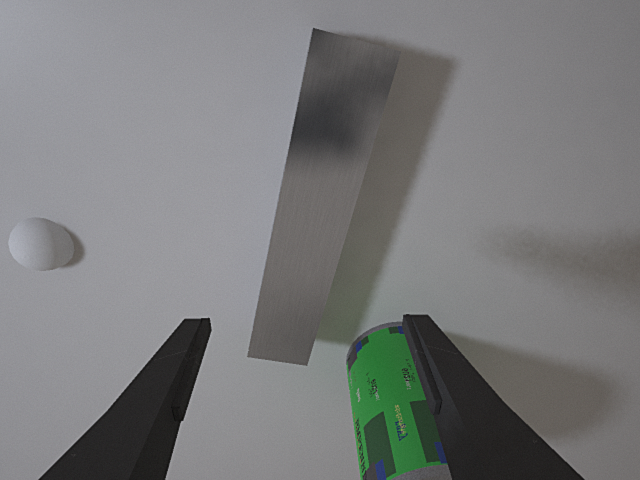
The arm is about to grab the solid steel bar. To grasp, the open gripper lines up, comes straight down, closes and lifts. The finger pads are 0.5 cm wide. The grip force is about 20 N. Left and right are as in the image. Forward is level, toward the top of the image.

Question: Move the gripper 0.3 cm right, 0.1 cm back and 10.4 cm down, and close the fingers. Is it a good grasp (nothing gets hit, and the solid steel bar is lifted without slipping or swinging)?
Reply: No

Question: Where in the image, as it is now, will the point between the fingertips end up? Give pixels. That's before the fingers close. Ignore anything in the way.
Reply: (311, 198)

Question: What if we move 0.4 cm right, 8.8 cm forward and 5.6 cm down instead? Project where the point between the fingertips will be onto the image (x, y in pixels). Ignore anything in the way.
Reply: (314, 2)

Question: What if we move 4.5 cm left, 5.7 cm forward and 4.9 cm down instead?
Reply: (175, 103)
